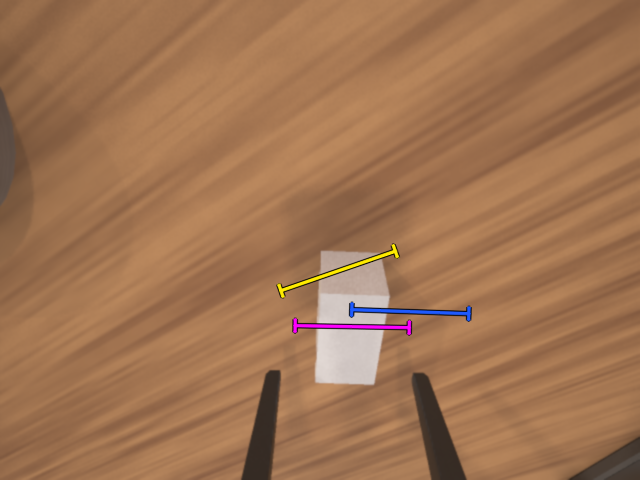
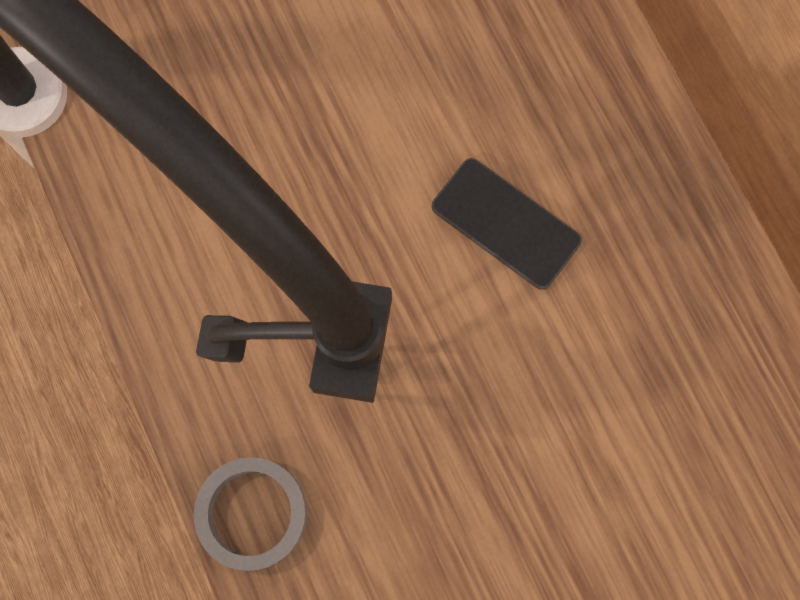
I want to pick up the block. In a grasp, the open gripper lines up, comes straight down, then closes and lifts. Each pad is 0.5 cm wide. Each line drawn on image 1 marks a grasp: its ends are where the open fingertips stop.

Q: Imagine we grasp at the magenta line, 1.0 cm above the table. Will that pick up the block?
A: Yes.
